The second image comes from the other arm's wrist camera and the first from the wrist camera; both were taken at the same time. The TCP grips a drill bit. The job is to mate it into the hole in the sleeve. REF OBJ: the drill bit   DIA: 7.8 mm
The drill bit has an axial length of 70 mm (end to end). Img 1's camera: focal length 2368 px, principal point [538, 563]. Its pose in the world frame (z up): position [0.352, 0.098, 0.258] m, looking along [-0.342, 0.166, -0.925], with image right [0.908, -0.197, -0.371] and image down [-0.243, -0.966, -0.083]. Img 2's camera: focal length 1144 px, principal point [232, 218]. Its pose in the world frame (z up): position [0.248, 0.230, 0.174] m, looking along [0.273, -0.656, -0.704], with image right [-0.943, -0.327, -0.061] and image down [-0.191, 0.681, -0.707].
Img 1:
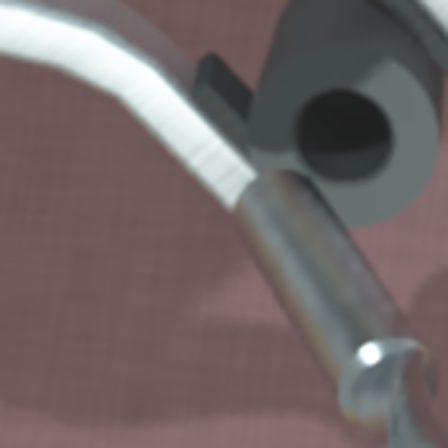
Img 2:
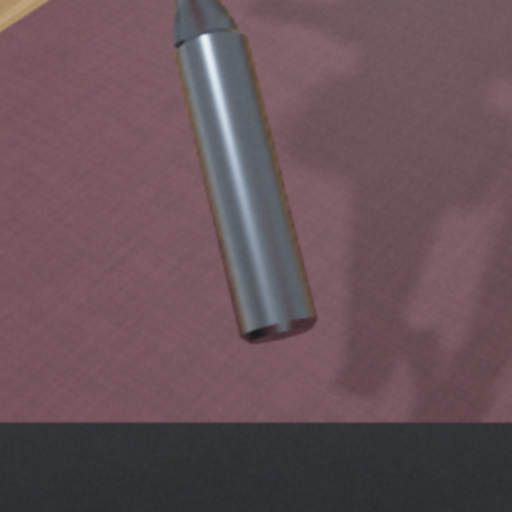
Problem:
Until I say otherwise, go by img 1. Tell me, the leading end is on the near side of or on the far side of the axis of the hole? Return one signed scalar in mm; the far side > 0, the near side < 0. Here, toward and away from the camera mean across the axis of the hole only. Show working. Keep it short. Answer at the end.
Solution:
Img 1: leading end at [275, 208], hole at [343, 138]
Img 2: leading end at [280, 335], hole at [232, 452]
Let g be the gap along the axis, d the offset away from img 1's camera, and s the offset to the right in img 1
s ≈ -4.3 mm
In img 1 it looks 6.8 mm out along the axis: 0.36 g + 0.93 d + 0.03 s = 6.8
In img 2 it looks 11.2 mm out along the axis: 0.96 g + 0.16 d + 0.22 s = 11.2
Solving: g = 12.2 mm, d = 2.7 mm
Answer: +2.7
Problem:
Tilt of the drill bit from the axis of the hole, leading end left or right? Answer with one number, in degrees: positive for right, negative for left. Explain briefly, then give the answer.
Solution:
Leading end at [275, 208]
30 mm back along its center line: [386, 381]
If it were straight, that would be at [235, 365]
The difference has a component of 151.1 px right
At about 13.8 px/mm, that's 151.1 / 13.8 = 10.9 mm
Its back end leans asin(10.9 / 30) = 21° that way, so its leading end points left
Answer: -21
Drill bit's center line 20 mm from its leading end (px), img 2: [234, 144]
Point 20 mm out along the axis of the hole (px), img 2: [232, 253]
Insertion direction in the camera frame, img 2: [0.00, 1.00, 0.07]
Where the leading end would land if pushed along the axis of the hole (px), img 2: [280, 457]
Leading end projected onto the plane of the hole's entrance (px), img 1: [288, 156]
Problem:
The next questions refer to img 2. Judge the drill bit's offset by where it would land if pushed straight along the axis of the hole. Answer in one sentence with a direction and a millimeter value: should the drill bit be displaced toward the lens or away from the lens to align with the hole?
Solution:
It should be displaced 1.8 mm away from the lens.
